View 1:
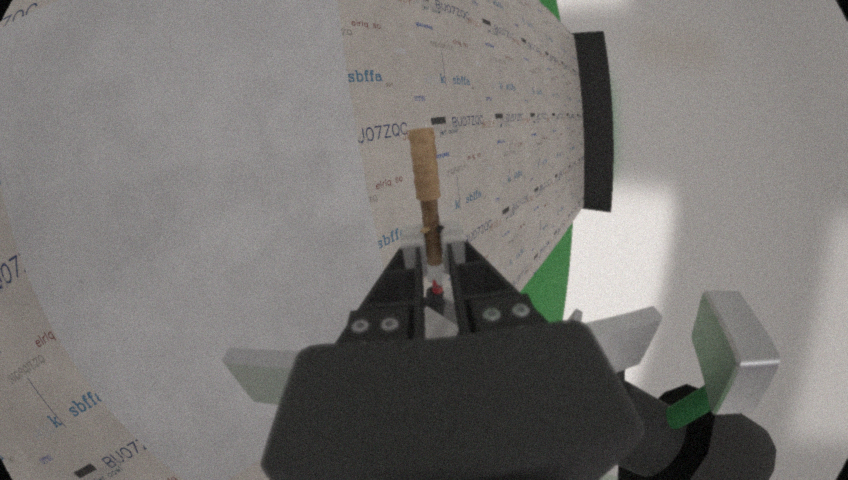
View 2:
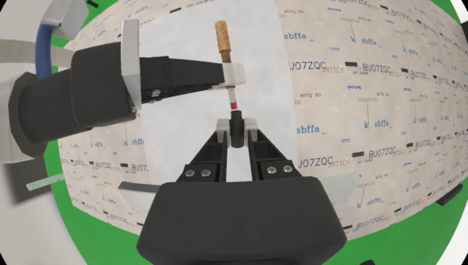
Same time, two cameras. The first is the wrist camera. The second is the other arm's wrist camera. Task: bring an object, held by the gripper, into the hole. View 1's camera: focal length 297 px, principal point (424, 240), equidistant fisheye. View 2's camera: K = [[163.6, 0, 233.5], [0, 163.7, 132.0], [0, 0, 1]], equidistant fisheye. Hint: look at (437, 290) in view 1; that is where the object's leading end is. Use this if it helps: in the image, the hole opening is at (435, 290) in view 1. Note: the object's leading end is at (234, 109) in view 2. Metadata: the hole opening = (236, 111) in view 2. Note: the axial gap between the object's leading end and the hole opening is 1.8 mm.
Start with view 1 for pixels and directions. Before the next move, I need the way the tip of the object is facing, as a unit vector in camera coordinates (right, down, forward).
[0.10, 0.88, 0.46]
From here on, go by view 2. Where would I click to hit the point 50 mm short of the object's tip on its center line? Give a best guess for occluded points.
(224, 50)
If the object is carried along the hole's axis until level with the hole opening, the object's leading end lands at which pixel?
(234, 111)
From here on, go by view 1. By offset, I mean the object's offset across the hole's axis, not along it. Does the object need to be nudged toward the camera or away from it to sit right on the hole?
Away from it
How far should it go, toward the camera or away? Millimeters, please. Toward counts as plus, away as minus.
-2.1 mm
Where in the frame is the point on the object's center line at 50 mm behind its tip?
(428, 194)
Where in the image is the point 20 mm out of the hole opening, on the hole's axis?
(439, 256)
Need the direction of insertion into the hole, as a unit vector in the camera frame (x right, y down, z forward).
[-0.08, 0.89, 0.45]
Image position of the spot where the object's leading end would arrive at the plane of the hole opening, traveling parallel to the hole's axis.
(437, 293)
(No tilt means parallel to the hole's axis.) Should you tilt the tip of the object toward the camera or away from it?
toward
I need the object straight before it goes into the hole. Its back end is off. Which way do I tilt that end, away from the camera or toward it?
Away from the camera.
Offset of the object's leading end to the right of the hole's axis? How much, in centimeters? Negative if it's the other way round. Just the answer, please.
0.13
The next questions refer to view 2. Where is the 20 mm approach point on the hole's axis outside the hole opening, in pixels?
(235, 86)
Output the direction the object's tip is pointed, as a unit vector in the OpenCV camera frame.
[0.15, 0.98, 0.14]
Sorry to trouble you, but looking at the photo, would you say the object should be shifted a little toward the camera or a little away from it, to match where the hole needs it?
away
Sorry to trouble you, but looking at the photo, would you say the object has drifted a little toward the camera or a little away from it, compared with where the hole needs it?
toward
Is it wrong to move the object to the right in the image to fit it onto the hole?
No
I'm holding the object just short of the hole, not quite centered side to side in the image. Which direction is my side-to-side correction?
Rightward.
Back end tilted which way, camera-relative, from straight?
Away from the camera.
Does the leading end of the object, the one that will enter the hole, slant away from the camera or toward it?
toward
